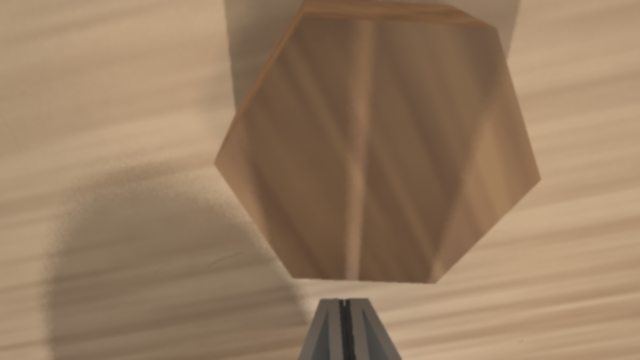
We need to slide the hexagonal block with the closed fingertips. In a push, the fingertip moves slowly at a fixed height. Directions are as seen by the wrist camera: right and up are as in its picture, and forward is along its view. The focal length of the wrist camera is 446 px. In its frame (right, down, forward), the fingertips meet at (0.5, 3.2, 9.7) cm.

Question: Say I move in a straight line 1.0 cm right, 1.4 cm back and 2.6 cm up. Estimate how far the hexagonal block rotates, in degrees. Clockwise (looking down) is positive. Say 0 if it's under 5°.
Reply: -9

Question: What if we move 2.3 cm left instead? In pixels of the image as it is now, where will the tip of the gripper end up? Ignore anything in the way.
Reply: (236, 329)
